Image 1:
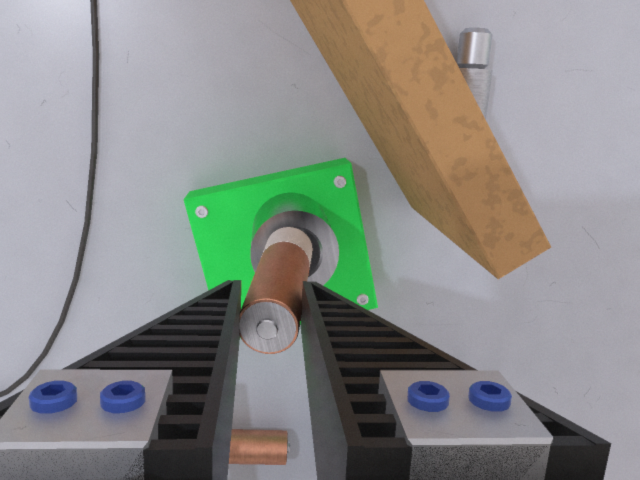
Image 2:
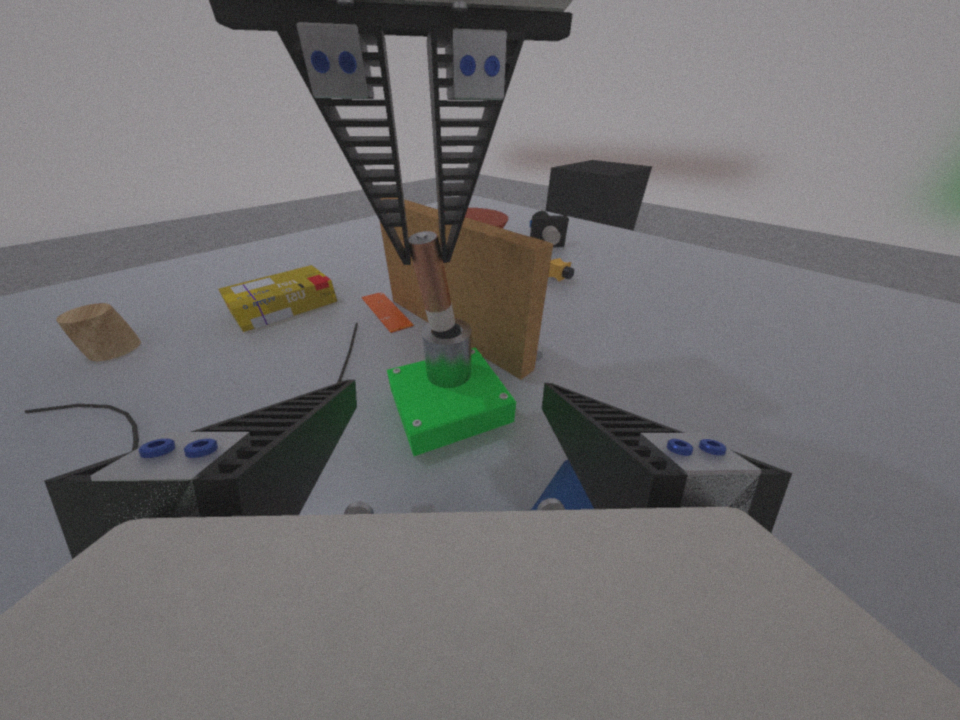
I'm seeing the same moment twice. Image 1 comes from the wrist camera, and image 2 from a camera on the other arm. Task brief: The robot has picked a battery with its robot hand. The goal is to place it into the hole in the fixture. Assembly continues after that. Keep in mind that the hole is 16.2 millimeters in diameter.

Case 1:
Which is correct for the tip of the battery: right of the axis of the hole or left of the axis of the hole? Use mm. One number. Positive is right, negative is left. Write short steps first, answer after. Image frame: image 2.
Tip at (442, 323), hole at (446, 330)
Gap along the axis ≈ 2.9 mm
Pushed straight in, it lands at (442, 328)
Its miss has a component of 3.7 px left
Scale that way ≈ 1.78 px/mm
Offset = 3.7 / 1.78 = 2.1 mm
Answer: -2.1

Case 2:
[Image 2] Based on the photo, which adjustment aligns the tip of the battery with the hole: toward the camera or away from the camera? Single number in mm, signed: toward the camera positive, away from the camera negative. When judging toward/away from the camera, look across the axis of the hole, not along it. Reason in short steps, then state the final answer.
Image 2: tip at (442, 323), hole at (446, 330)
Image 1: tip at (289, 248), hole at (294, 254)
Let g be the gap along the axis, d the offset away from image 2's camera, and s the offset to the right in image 2
s ≈ -2.1 mm
In image 2 it looks 3.8 mm out along the axis: 0.84 g + 0.54 d = 3.8
In image 1 it looks -1.9 mm out along the axis: 0.29 g - 0.93 d + 0.24 s = -1.9
Solving: g = 3.0 mm, d = 2.4 mm
Answer: 2.4

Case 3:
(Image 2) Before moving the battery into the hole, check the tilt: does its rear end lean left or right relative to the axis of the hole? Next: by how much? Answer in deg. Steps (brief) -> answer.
Tip at (442, 323)
50 mm back along its center line: (422, 237)
If it were straight, that would be at (436, 232)
The difference has a component of 13.9 px left
At about 2.18 px/mm, that's 13.9 / 2.18 = 6.4 mm
Its rear end leans asin(6.4 / 50) = 7° that way, so its tip points right
Answer: Left, 7 degrees

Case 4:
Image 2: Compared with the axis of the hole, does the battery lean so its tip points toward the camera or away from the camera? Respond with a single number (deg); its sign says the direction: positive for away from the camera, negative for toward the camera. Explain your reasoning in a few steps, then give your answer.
Tip at (442, 323)
50 mm back along its center line: (422, 237)
If it were straight, that would be at (436, 232)
The difference has a component of 3.5 px toward the camera
At about 0.68 px/mm, that's 3.5 / 0.68 = 5.1 mm
Its rear end leans asin(5.1 / 50) = 6° that way, so its tip points away from the camera
Answer: 6
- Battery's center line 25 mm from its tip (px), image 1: (280, 282)
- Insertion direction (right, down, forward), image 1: [-0.08, -0.27, 0.96]
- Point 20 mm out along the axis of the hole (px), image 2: (444, 298)
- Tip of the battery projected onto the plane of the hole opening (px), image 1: (288, 246)
